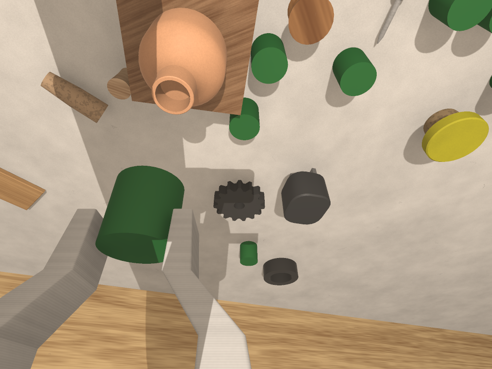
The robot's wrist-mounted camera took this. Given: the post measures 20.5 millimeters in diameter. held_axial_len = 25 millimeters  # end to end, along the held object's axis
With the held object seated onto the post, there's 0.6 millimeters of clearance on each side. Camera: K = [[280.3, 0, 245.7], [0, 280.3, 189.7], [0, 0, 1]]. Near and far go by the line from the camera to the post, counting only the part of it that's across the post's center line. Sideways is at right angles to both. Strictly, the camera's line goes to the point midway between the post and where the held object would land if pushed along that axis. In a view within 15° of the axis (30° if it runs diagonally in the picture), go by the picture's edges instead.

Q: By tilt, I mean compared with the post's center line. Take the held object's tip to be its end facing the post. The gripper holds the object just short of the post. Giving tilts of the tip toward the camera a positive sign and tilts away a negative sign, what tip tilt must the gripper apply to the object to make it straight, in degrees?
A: -6°
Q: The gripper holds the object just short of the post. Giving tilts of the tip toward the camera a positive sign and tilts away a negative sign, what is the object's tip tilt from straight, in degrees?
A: +6°
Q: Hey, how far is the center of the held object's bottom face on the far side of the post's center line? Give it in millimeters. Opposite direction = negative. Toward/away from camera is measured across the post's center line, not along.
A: 6
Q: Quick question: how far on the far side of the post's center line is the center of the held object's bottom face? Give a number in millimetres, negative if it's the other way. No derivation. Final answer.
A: 6
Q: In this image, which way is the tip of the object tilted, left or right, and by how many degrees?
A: Left, 3 degrees
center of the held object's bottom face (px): (151, 186)
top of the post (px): (172, 96)
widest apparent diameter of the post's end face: 43 px
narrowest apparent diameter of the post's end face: 35 px
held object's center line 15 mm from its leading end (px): (143, 221)
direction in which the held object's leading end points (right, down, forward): [-0.01, -0.82, 0.58]
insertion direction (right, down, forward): [-0.01, -0.74, 0.68]
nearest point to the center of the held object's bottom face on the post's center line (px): (146, 173)
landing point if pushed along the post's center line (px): (175, 108)
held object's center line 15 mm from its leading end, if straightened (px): (141, 218)
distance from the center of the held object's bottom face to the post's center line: 6 mm
